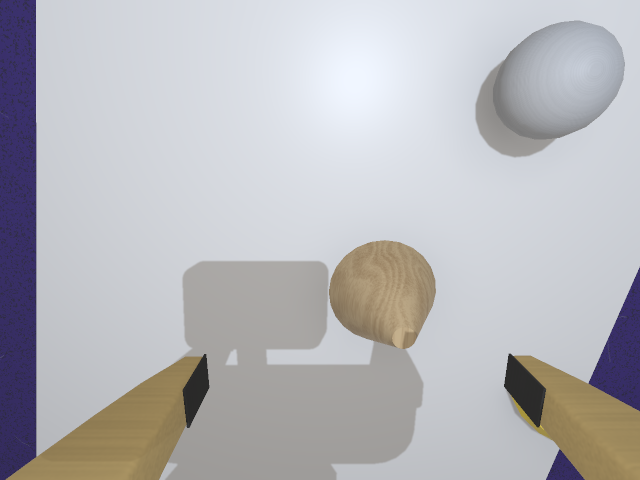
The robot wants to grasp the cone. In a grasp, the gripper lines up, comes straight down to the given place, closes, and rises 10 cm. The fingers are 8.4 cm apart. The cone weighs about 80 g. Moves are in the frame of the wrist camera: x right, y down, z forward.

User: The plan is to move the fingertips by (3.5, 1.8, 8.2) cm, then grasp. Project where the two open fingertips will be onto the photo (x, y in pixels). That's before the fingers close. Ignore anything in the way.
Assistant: (326, 342) and (485, 342)

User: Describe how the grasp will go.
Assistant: The fingers miss it, and close on air.
